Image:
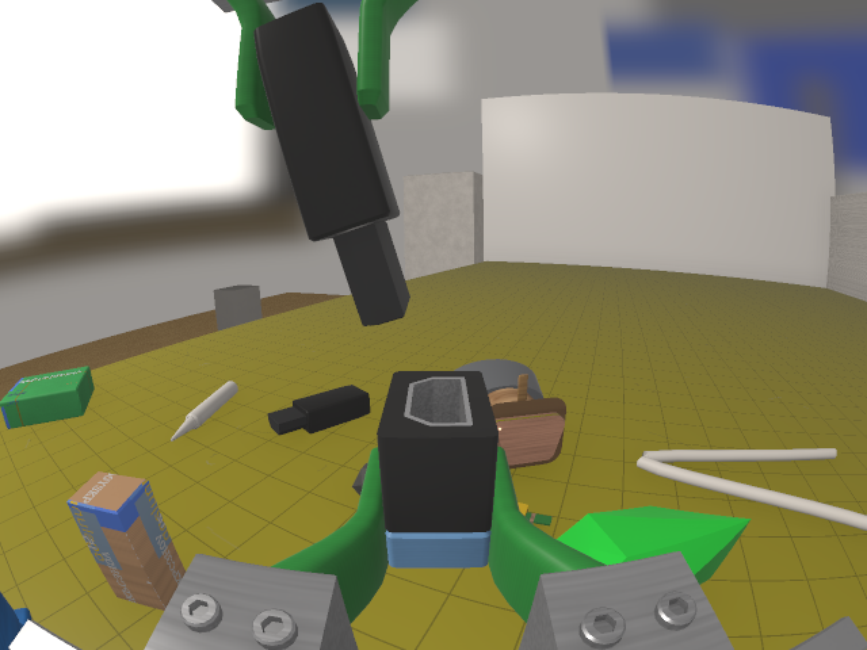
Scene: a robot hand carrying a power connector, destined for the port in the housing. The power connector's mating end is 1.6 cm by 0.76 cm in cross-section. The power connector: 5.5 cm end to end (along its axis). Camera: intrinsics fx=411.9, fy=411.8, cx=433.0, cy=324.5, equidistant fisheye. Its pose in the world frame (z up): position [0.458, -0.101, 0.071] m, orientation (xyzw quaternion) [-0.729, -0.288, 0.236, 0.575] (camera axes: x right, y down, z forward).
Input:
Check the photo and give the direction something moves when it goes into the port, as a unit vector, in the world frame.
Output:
[-0.02, 0.01, -1.00]
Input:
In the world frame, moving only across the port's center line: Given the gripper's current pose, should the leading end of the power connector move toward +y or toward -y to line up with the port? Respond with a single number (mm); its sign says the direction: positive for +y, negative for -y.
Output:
-3.2
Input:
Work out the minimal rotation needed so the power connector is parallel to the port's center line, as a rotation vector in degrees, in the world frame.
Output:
[-12, 12, 0]
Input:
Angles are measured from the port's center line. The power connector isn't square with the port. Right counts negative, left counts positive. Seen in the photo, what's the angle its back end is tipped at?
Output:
16.4°
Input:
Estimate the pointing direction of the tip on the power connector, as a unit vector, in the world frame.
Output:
[0.18, 0.21, -0.96]
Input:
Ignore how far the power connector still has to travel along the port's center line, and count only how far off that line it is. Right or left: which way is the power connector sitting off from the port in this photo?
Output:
left
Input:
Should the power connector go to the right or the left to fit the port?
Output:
It should go to the right.
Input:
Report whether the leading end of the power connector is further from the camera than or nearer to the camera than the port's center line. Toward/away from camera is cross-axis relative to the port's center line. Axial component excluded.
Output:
further
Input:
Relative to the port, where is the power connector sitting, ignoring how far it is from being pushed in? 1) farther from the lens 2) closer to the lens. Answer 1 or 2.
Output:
1
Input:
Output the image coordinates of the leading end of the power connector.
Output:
(388,312)
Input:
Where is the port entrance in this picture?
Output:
(437,398)
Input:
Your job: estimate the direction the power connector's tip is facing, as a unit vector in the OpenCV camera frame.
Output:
[0.29, 0.93, 0.24]
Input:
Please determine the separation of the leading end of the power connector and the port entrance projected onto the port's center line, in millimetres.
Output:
11.0
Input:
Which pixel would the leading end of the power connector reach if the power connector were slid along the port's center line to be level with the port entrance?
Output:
(390,370)
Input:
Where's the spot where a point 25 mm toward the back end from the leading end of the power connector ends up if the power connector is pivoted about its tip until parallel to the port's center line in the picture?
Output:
(384,171)
